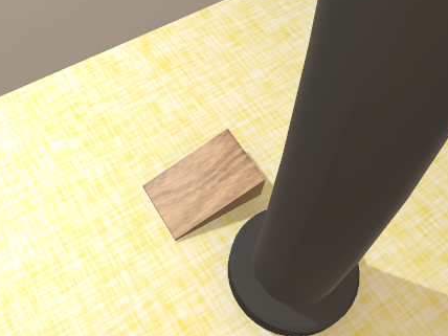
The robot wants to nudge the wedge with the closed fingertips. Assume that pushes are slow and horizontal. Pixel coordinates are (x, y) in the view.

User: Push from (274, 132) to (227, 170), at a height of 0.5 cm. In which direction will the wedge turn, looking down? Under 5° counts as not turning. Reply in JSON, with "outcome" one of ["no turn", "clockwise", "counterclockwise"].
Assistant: {"outcome": "no turn"}
